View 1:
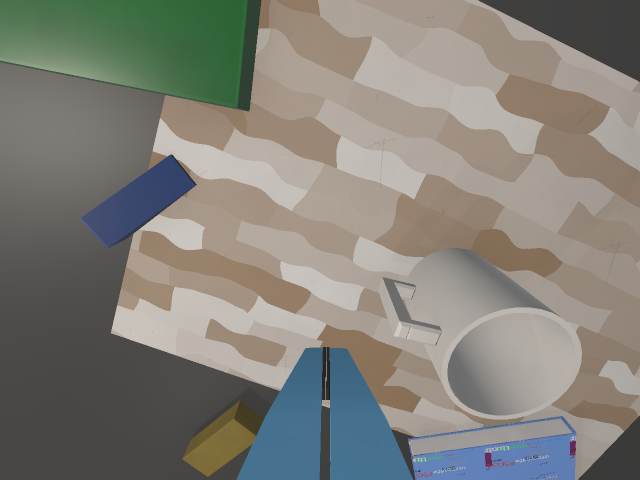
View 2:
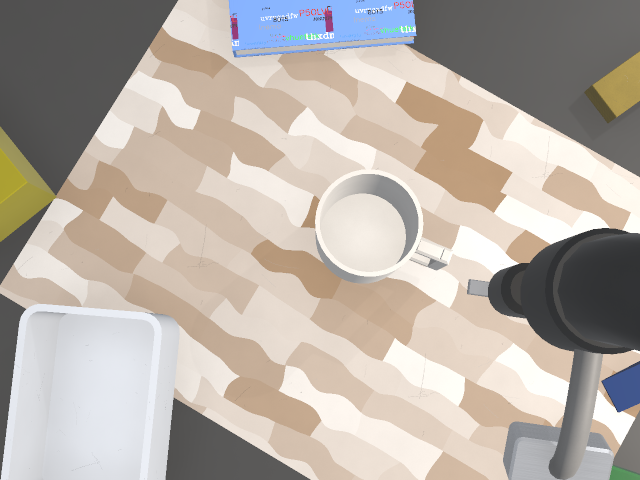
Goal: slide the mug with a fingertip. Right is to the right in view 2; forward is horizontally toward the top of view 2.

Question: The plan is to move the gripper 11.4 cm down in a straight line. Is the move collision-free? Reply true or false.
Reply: true
